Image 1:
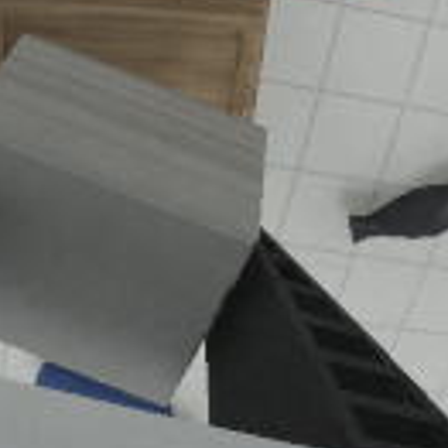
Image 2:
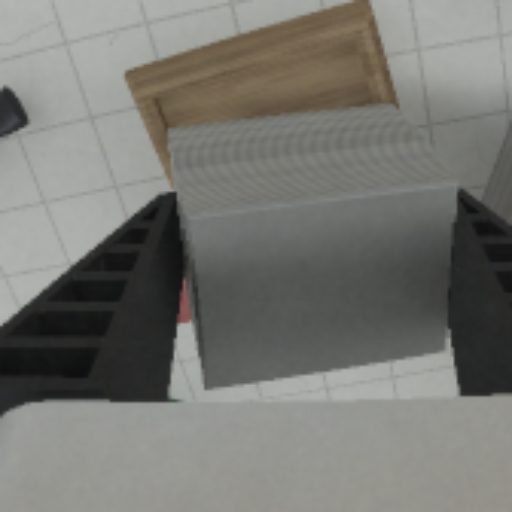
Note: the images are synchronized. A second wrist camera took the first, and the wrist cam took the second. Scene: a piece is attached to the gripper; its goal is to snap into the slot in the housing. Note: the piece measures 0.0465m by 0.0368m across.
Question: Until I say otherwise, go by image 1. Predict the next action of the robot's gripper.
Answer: Swing the piece's back end 11° to the right, pivoting on its leading end. Turn it 15° anticlockwise, as seen from its back end. Shift the piece 1.1 mm to the right. Then push it straight in.
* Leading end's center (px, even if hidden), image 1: x=114, y=161
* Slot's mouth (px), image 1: x=118, y=112
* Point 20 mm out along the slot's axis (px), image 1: x=120, y=156
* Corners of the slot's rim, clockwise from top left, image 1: x=3, y=18, x=244, y=33, x=221, y=199, x=1, y=186
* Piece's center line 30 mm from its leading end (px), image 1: x=81, y=247
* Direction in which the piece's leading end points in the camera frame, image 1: [0.26, -0.53, 0.81]
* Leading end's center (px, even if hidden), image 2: x=285, y=194
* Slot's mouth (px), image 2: x=277, y=143
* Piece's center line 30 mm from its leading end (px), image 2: x=317, y=266
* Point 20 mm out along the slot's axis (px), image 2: x=278, y=185
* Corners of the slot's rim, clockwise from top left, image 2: x=151, y=101, x=355, y=40, x=396, y=185, x=208, y=236
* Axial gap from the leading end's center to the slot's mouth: 23.2 mm
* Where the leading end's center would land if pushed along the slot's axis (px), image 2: x=283, y=144
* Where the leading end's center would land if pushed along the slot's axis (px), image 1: x=112, y=109
